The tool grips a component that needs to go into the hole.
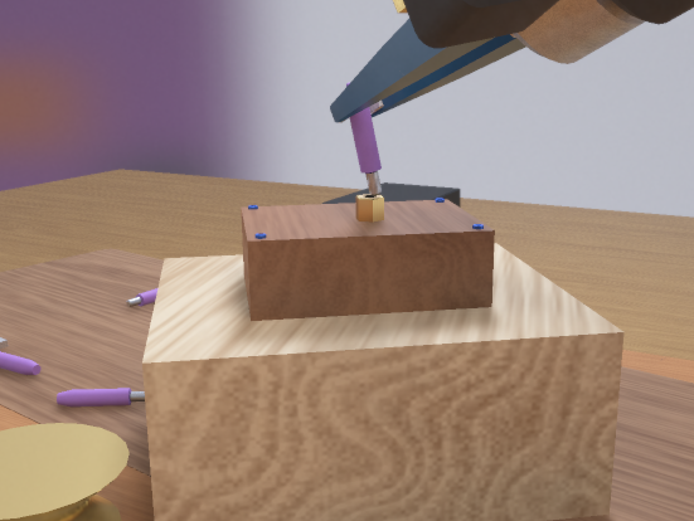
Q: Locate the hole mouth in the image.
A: (369, 196)
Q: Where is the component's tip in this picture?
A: (376, 194)
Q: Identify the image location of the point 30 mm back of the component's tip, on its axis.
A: (362, 127)
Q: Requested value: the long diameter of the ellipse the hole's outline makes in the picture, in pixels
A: 14 px
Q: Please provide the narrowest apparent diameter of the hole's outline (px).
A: 2 px
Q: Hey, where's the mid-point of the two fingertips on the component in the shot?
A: (347, 114)
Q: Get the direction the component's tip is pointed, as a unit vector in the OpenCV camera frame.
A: [0.20, 0.92, 0.32]
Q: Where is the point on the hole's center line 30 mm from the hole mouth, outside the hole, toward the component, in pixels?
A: (369, 127)
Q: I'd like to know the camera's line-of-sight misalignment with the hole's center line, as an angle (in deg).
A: 80 degrees
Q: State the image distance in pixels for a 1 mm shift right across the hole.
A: 2.3
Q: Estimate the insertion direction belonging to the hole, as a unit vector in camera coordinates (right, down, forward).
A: [0.01, 0.97, 0.26]
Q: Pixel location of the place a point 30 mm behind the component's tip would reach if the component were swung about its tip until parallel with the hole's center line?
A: (376, 124)
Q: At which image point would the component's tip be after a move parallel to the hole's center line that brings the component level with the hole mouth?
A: (376, 197)
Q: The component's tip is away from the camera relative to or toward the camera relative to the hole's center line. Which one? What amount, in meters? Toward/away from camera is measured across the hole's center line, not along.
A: Hard to tell from this view: probably between 0.010 m toward and 0.004 m away. A closer look or another angle would help.
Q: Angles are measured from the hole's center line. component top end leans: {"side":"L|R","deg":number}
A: {"side":"L","deg":11}
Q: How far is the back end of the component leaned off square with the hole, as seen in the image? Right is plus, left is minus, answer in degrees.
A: -11°
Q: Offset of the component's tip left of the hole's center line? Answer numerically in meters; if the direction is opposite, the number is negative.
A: -0.003
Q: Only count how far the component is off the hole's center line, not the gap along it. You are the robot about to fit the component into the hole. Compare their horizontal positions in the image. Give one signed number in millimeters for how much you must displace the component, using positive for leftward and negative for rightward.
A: +3 mm
